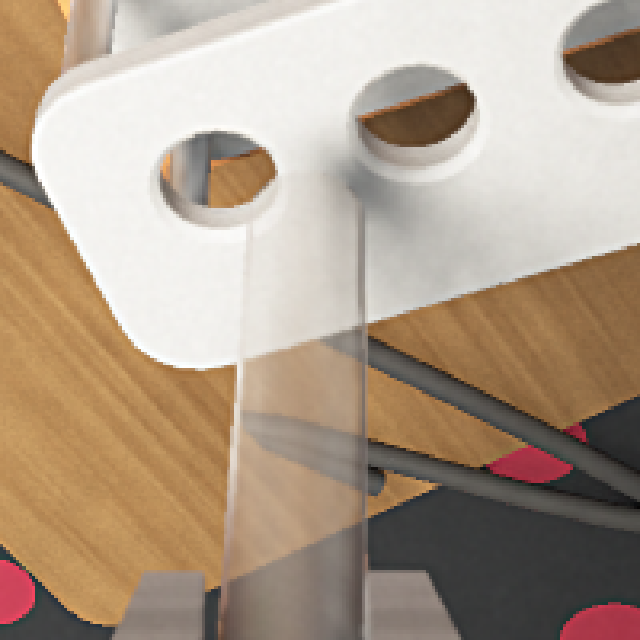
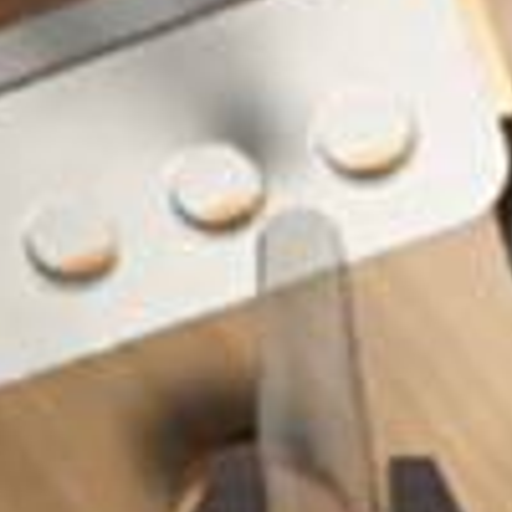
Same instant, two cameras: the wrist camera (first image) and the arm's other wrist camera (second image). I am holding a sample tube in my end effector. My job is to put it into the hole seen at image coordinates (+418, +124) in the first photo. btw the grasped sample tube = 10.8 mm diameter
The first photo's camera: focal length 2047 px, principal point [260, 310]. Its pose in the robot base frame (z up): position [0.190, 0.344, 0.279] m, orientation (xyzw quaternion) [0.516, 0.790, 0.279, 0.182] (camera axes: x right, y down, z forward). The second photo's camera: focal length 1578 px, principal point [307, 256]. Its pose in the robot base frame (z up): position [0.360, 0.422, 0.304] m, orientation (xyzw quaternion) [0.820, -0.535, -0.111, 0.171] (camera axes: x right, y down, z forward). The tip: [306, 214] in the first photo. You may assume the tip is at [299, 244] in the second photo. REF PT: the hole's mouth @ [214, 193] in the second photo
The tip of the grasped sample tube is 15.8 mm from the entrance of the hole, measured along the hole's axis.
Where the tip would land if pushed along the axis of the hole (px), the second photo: [300, 197]

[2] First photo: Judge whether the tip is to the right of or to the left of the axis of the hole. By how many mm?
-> 11 mm left

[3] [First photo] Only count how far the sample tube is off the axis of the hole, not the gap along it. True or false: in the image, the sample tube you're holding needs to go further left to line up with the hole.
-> False

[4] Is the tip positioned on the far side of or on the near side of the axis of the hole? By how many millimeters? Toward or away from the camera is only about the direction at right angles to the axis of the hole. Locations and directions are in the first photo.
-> 2 mm to the near side

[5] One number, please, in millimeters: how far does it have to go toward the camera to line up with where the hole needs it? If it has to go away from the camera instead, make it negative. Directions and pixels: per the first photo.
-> -2 mm

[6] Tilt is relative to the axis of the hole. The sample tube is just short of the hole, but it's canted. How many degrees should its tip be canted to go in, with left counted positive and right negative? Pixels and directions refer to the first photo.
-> +2°

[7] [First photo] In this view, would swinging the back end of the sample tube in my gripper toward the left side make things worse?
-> Yes
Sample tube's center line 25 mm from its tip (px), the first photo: [300, 386]
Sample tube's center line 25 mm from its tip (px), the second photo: [307, 340]
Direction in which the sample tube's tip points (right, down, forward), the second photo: [-0.04, -0.42, 0.91]
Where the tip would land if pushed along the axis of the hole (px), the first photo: [303, 119]
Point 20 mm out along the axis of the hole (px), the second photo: [205, 253]
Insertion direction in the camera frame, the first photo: [0.00, -0.63, 0.78]
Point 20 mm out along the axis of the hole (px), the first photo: [431, 246]
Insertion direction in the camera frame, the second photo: [0.00, -0.40, 0.92]

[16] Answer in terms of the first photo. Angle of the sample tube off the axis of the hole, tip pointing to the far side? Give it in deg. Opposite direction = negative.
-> 2

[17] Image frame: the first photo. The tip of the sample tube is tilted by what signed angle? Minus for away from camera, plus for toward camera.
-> -2°
